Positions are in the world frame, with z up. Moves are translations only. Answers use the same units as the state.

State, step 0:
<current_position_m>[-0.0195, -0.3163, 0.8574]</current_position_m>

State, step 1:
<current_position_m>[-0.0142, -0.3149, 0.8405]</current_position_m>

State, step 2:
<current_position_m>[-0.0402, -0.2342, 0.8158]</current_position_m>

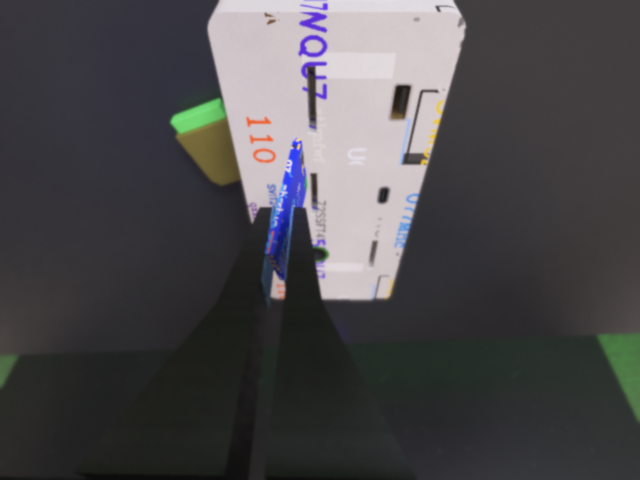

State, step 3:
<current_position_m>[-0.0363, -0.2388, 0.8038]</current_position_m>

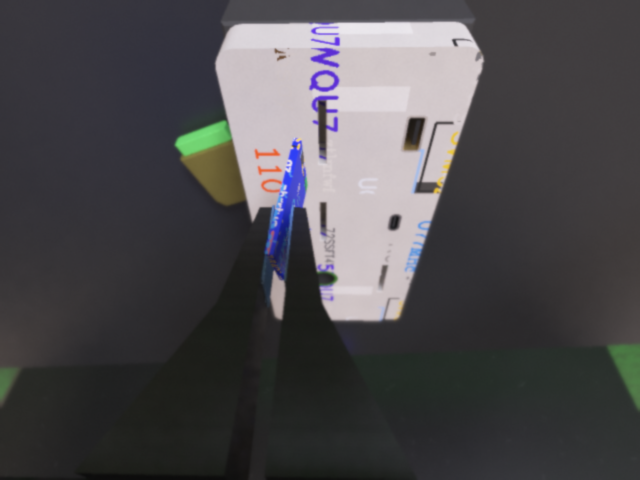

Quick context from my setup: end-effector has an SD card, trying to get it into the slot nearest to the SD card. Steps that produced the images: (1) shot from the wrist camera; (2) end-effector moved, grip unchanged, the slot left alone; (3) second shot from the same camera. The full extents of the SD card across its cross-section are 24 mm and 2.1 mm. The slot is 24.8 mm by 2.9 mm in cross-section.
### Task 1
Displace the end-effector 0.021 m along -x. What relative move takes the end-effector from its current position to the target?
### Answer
[-0.0210, 0.0000, 0.0000]
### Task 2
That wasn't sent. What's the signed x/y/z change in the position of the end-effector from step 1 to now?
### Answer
[-0.0221, 0.0761, -0.0367]
